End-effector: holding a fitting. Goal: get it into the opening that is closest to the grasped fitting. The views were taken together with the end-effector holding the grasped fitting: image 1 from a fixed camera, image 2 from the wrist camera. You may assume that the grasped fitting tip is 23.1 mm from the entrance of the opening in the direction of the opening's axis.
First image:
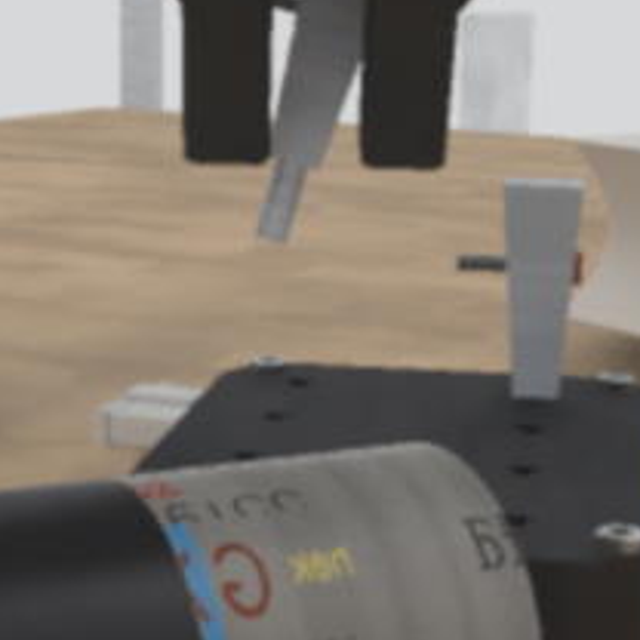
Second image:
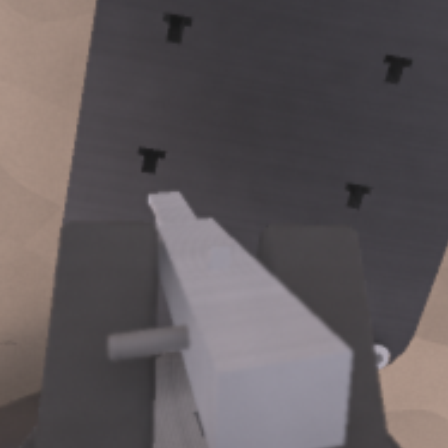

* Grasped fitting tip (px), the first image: (270, 241)
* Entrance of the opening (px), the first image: (247, 457)
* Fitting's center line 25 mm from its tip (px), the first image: (333, 20)
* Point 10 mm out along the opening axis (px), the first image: (248, 367)
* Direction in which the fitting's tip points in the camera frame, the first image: [-0.28, 0.95, 0.09]
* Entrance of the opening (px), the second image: (150, 161)
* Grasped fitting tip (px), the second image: (163, 206)
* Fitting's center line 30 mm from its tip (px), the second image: (255, 362)
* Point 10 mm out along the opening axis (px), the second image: (147, 194)
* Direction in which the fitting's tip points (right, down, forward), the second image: [-0.27, -0.30, 0.91]
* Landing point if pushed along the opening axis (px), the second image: (166, 126)
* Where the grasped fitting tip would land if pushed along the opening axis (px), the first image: (267, 445)

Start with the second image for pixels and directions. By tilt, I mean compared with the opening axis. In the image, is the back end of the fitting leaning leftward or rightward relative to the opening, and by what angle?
Rightward, 15°

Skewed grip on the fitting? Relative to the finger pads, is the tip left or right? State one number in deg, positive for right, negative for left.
-15

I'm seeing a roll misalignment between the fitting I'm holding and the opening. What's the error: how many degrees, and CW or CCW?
10° CCW

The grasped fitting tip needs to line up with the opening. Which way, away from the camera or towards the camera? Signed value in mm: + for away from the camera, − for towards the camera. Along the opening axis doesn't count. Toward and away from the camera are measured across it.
6

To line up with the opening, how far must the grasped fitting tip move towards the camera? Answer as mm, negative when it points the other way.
-6

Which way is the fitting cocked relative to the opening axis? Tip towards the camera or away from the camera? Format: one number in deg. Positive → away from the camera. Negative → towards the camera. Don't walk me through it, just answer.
5

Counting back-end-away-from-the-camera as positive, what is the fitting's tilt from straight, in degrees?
-5 degrees

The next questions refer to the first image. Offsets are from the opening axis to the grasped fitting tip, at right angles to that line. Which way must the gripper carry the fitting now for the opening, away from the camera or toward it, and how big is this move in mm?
Toward the camera, 5 mm.

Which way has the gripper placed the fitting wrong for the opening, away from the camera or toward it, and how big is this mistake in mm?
Away from the camera, 5 mm.

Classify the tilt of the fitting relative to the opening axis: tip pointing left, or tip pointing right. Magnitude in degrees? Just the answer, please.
Left, 15°

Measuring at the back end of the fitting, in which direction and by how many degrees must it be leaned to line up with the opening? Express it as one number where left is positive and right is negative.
+15°

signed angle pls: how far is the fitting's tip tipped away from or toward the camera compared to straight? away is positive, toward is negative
-5°

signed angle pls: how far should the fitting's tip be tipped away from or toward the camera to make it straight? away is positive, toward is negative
+5°

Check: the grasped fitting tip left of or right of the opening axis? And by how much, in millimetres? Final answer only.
Right, 2 mm

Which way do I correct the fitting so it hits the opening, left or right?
left
